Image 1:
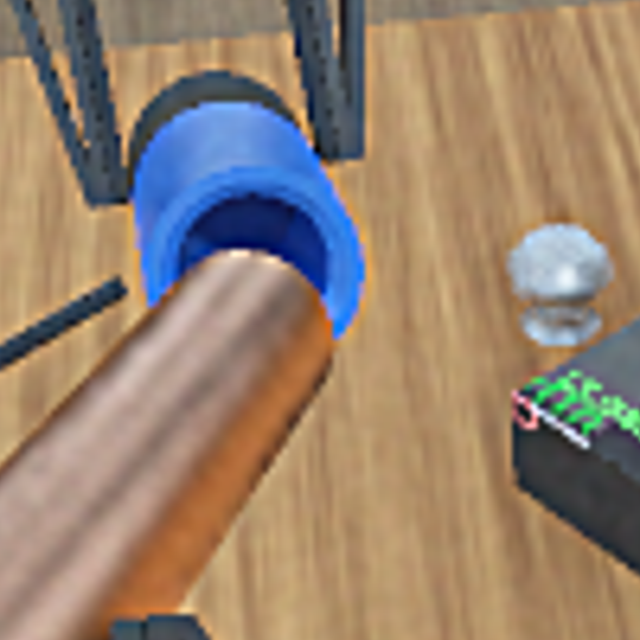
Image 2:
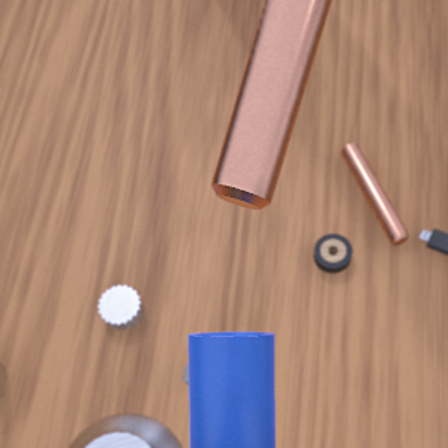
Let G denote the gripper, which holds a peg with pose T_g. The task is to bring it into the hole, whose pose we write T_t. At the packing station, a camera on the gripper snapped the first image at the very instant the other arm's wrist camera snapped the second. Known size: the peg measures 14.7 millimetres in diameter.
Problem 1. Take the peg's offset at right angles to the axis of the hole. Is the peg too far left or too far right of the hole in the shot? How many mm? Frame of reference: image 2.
Right, 2.0 mm
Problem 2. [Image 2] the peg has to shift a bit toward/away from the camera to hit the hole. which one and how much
away, 3.5 mm
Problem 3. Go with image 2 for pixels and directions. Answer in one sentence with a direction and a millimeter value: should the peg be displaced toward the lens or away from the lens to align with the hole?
It should be displaced 3.5 mm away from the lens.
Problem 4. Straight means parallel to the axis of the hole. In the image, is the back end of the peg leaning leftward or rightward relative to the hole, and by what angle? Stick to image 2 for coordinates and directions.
Rightward, 17°
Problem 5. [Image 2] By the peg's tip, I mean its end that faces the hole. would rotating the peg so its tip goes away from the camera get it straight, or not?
no
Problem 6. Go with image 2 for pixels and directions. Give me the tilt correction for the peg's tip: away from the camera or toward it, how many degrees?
Toward the camera, 3°
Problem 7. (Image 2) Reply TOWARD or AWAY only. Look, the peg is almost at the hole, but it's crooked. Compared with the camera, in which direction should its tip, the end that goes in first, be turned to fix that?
TOWARD
